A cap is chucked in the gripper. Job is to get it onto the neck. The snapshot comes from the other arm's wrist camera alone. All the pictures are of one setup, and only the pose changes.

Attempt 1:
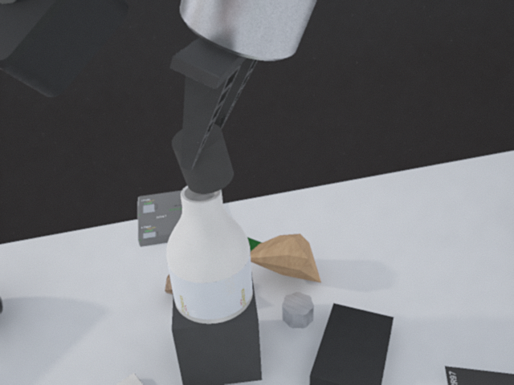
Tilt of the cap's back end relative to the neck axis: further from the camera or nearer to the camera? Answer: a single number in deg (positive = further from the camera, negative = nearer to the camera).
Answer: -6
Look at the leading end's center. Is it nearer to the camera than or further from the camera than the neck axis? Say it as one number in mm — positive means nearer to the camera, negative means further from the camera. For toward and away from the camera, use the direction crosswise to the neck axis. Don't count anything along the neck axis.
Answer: 3.0
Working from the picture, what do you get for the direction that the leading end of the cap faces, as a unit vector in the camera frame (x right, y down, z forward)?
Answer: [0.19, 0.74, 0.64]

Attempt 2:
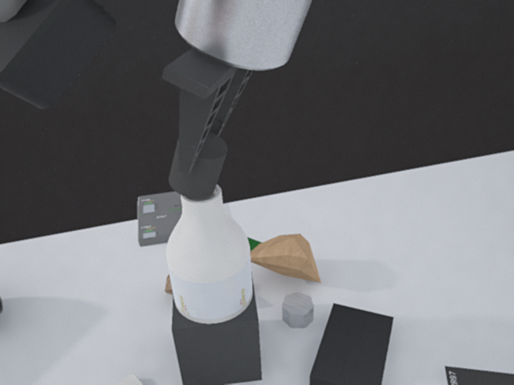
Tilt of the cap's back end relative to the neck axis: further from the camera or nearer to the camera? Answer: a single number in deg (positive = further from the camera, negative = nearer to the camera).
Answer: -9
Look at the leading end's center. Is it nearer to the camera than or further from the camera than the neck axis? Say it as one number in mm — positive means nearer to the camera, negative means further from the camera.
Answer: -2.9
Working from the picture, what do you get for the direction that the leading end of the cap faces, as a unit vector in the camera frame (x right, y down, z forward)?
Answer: [-0.29, 0.75, 0.60]

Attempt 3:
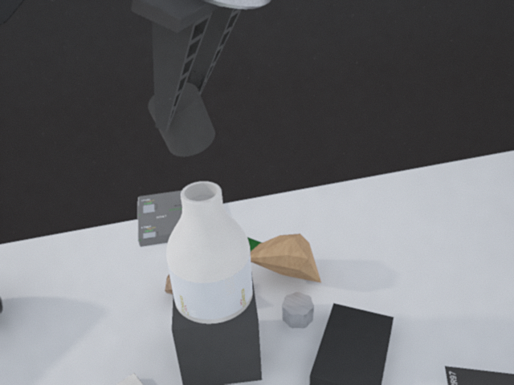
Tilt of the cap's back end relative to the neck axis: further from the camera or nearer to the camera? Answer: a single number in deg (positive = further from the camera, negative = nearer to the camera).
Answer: -11
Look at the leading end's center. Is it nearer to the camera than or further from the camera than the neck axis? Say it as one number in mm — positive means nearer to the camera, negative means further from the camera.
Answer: -5.8
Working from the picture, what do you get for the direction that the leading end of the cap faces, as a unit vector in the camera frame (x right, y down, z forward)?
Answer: [0.24, 0.67, 0.71]

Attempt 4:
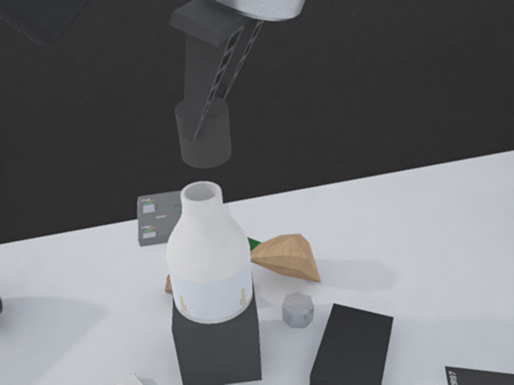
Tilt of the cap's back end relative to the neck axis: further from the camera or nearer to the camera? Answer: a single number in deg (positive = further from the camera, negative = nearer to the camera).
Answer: -5
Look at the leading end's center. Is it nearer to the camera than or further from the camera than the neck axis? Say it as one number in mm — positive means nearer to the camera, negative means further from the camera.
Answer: 2.7
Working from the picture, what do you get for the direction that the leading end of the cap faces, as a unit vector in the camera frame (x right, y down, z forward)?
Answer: [0.03, 0.79, 0.61]

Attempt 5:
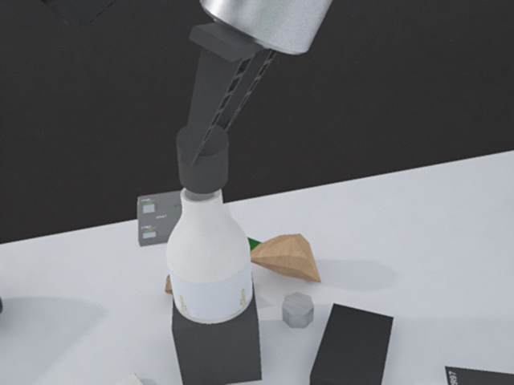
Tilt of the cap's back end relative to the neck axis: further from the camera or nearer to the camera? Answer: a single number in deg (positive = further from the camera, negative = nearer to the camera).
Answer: -15
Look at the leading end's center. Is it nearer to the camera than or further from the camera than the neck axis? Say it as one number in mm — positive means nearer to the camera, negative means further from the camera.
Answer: 1.6
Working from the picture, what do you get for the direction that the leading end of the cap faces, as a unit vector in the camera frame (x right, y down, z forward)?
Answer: [-0.05, 0.67, 0.74]

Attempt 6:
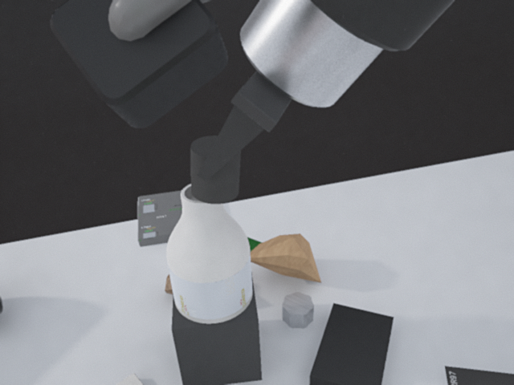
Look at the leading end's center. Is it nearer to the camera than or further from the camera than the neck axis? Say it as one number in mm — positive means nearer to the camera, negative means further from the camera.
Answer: 3.7
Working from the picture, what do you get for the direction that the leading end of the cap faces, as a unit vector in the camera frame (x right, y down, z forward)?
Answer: [-0.07, 0.84, 0.54]

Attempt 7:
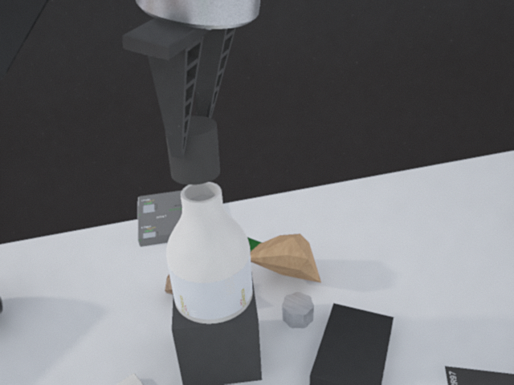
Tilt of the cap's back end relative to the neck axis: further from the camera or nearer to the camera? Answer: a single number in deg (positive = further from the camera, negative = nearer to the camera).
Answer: 3
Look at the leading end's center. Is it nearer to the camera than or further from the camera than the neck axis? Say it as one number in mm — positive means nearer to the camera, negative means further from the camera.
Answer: 3.1
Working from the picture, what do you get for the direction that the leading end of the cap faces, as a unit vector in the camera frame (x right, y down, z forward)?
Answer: [0.03, 0.86, 0.51]

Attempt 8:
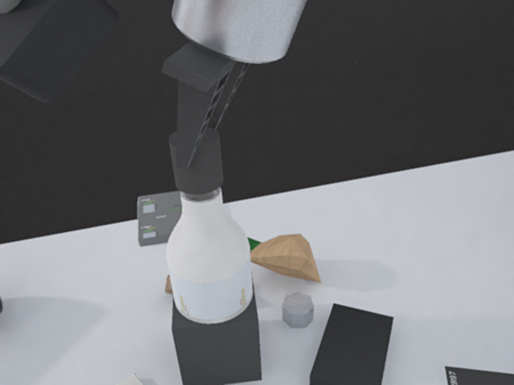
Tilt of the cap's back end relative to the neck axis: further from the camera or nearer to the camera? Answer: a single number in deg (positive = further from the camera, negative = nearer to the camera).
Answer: 0
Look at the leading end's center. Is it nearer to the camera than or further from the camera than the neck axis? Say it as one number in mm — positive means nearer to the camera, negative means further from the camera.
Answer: 0.0
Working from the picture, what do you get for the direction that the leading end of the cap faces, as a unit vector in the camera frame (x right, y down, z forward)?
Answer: [0.04, 0.83, 0.55]
